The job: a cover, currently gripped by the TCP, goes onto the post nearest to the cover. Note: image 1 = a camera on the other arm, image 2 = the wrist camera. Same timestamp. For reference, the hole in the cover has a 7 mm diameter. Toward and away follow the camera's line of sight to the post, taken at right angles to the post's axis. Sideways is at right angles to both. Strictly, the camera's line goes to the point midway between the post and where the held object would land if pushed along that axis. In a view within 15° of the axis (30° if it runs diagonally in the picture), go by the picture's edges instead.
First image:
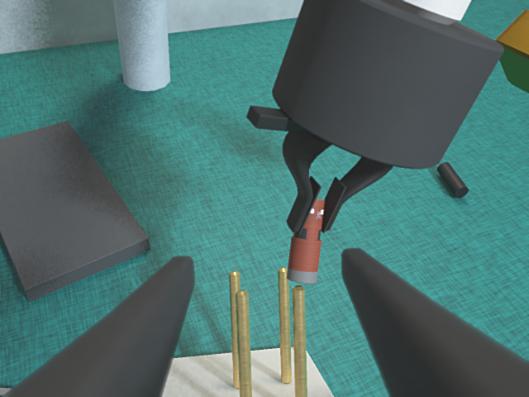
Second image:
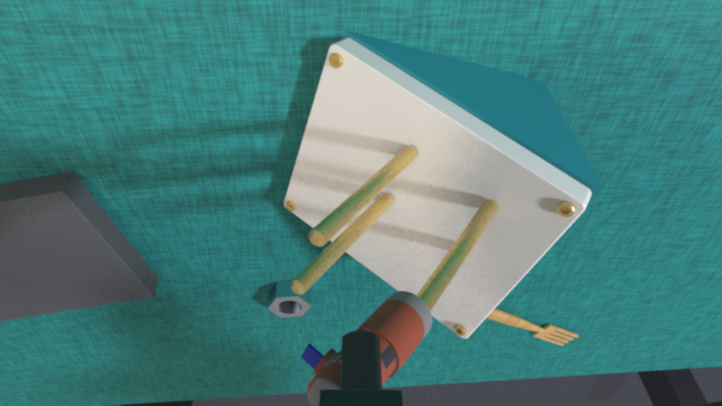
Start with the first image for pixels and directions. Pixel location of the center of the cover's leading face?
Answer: (301, 280)
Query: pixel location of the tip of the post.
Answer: (298, 286)
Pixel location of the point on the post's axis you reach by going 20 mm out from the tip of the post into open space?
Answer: (297, 247)
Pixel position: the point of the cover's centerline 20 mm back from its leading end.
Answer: (306, 241)
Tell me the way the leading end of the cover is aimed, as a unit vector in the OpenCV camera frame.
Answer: [-0.12, 0.99, 0.01]
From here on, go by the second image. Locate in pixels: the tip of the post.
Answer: (414, 315)
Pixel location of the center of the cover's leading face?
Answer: (409, 313)
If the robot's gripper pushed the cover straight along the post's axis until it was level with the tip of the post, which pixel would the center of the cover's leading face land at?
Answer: (412, 308)
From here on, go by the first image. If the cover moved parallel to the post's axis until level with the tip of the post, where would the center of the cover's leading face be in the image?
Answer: (301, 284)
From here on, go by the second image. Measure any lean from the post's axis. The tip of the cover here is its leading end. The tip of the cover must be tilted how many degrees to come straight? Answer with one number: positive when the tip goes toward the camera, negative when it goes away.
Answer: +10°
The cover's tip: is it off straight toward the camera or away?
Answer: Away, by 10°.
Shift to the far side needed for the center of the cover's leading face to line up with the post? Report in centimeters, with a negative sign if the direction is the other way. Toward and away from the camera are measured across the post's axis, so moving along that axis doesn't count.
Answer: 0.21
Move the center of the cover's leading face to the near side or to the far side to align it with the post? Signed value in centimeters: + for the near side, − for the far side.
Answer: -0.21
